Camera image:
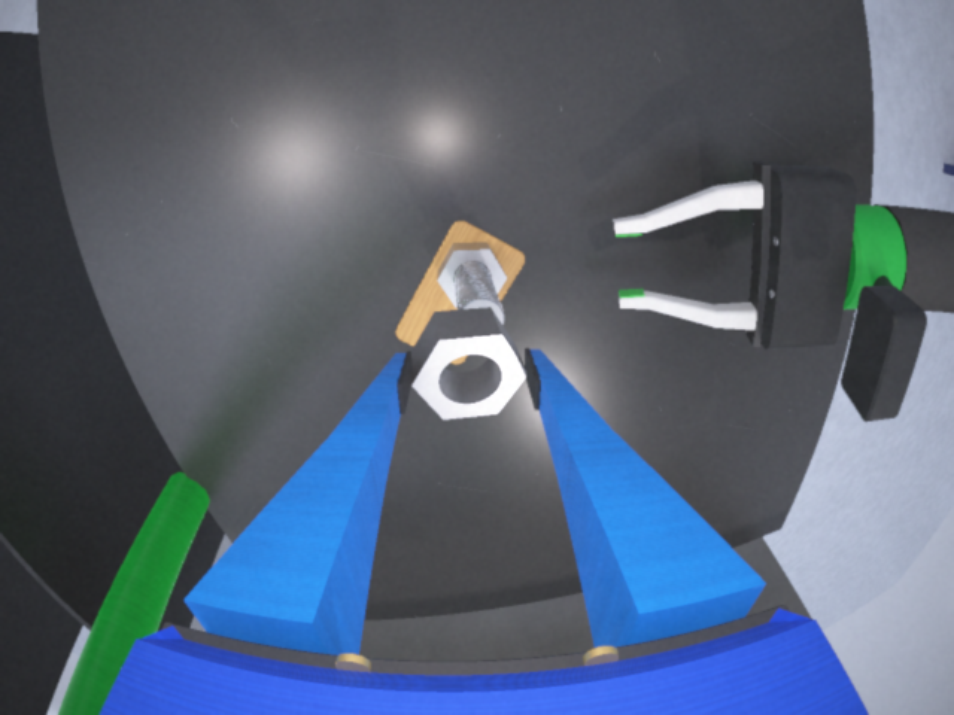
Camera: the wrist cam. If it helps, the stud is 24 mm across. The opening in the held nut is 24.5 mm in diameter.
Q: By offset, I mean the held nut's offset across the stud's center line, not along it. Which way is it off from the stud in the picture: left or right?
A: Left

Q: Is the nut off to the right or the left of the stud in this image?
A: The left

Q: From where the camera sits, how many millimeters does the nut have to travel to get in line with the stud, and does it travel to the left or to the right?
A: 10.6 mm, to the right

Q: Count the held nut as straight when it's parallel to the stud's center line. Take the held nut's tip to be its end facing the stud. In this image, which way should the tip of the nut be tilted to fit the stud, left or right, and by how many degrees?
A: Right, 4 degrees

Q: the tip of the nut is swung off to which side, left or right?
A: left

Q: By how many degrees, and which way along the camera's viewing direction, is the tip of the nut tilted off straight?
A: 9° toward the camera

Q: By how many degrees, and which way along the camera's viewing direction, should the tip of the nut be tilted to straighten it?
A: 9° away from the camera

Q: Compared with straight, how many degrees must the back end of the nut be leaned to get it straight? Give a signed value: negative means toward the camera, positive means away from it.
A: -9°

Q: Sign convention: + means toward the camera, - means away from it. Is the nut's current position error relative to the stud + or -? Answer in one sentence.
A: The error is +.
